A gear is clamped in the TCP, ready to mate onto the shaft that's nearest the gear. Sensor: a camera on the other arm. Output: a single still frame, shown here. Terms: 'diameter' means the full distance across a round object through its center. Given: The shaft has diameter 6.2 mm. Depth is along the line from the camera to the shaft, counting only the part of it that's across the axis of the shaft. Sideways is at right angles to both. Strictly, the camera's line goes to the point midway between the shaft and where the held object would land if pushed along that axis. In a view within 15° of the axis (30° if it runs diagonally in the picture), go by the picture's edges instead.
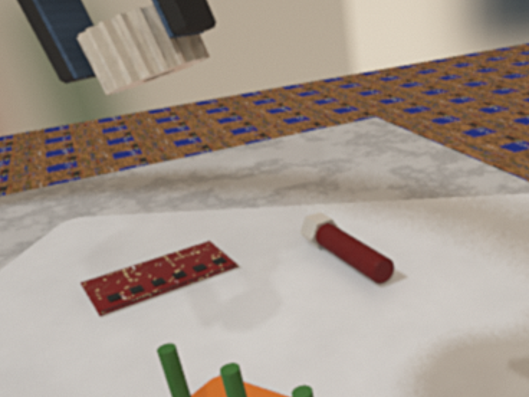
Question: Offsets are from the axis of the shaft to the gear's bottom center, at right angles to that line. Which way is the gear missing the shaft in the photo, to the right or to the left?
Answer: It's missing it to the right.
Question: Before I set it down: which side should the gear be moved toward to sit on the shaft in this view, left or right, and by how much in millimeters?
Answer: Left, 1 millimeter
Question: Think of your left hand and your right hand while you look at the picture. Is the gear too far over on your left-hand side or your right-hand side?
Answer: It's too far over on the right-hand side.
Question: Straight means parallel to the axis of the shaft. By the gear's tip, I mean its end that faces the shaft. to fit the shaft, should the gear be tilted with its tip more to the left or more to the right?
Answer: left
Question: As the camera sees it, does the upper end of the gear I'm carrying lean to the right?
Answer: No
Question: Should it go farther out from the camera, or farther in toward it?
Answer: Farther out from the camera, 2 mm.
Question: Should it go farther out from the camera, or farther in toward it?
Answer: Farther out from the camera, 2 mm.
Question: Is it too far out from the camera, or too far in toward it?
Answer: Too far in toward the camera, 2 mm.
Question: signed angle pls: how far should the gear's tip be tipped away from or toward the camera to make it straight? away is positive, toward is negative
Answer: +12°
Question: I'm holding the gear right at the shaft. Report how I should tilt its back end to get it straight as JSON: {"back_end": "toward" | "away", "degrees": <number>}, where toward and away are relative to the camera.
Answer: {"back_end": "toward", "degrees": 12}
